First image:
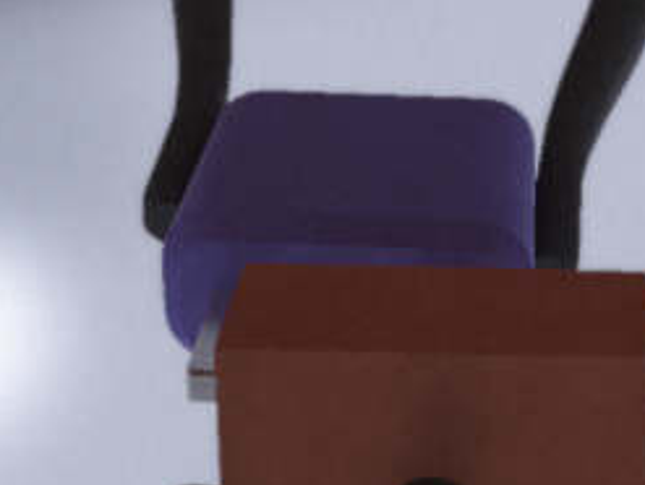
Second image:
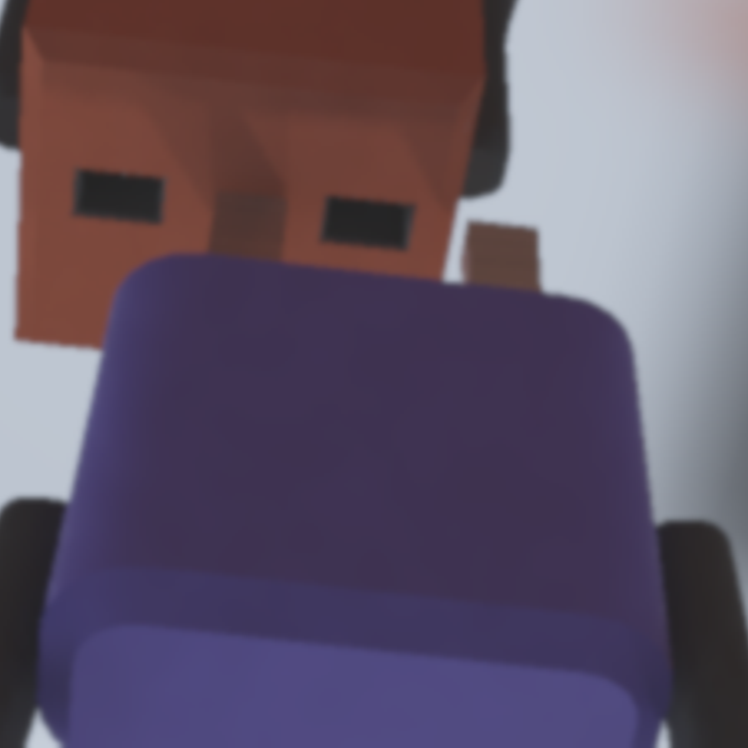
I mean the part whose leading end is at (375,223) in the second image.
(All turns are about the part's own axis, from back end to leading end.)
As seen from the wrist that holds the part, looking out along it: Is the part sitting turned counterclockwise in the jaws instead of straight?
no

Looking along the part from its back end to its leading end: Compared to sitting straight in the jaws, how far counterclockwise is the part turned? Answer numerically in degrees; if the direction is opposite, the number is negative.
-6

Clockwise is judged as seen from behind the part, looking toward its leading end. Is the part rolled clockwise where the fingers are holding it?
yes
